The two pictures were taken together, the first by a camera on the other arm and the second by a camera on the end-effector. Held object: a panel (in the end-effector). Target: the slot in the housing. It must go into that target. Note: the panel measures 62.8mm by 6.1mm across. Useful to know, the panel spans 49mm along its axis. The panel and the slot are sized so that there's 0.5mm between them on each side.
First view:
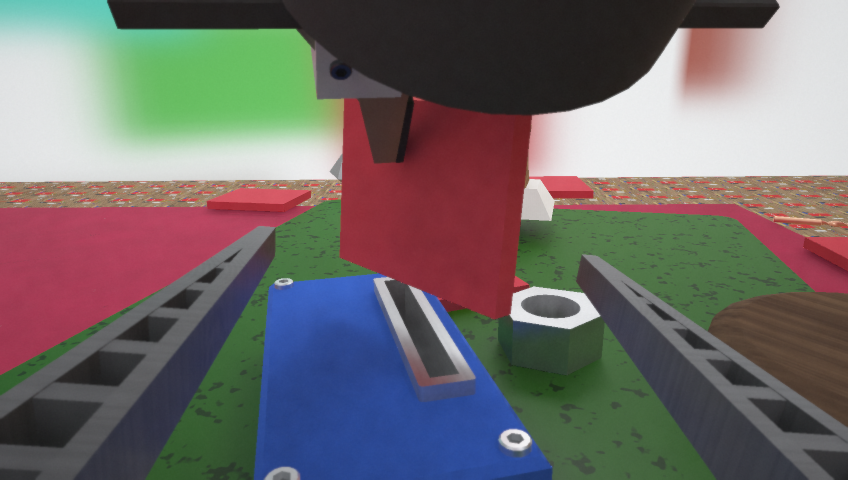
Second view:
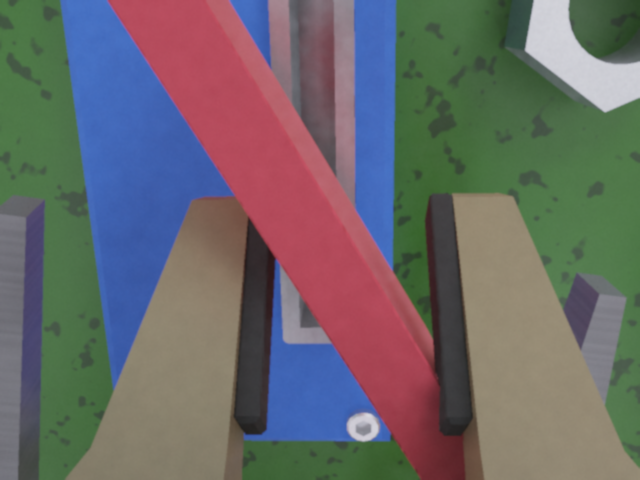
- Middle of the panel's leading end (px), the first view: (413, 282)
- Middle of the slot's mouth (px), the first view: (414, 318)
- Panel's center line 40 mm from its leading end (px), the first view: (423, 136)
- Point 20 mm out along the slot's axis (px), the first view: (413, 251)
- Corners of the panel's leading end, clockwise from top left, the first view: (339, 258), (355, 255), (510, 314), (494, 320)
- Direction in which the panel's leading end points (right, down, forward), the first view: [-0.06, 0.97, 0.24]
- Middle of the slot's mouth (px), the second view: (314, 155)
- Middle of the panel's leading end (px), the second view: (310, 174)
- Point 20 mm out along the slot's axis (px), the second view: (307, 182)
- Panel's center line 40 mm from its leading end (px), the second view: (326, 247)
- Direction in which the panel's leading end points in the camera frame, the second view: [-0.05, -0.27, 0.96]
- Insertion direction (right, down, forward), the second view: [0.04, -0.32, 0.95]
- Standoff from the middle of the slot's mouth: 11.3 mm
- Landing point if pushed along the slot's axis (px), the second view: (314, 159)
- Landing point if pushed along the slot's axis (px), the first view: (414, 319)
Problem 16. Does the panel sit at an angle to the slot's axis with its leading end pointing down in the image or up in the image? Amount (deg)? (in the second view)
Down, 2.8 degrees
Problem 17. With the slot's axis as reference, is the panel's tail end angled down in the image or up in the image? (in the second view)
Up
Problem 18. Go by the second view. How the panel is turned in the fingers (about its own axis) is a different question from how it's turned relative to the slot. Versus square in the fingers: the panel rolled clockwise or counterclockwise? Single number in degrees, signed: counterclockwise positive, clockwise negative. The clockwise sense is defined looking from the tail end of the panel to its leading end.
29.9
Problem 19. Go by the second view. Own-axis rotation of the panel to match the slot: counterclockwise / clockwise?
Clockwise
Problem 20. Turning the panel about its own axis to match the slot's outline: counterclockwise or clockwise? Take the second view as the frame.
Clockwise
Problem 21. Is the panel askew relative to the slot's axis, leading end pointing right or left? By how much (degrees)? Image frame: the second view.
Left, 5.3 degrees
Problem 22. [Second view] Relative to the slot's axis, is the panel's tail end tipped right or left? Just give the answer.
Right
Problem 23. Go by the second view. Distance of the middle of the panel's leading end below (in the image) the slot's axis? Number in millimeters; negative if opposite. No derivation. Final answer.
0.7
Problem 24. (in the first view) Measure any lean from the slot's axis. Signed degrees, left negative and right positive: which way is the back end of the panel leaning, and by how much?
+4.7°
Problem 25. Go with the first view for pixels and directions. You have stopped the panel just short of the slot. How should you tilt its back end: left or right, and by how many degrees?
Left, 4.7°
